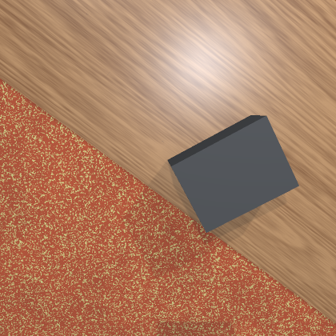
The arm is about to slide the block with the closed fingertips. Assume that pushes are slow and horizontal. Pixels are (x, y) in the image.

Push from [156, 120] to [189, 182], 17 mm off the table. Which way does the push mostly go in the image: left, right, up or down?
down

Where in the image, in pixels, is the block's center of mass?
[229, 172]

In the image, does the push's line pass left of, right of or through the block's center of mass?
Left of it

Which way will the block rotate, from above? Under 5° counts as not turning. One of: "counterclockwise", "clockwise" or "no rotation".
counterclockwise
